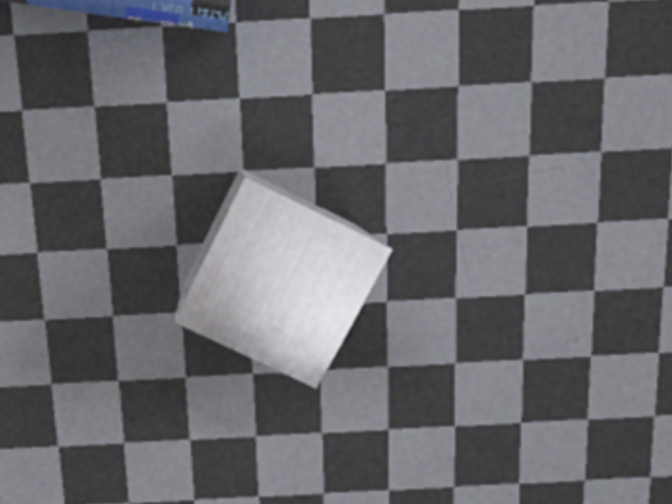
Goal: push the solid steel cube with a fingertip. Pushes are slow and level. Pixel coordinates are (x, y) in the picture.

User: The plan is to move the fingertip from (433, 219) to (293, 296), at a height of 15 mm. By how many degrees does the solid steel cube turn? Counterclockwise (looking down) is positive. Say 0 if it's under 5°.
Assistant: -25
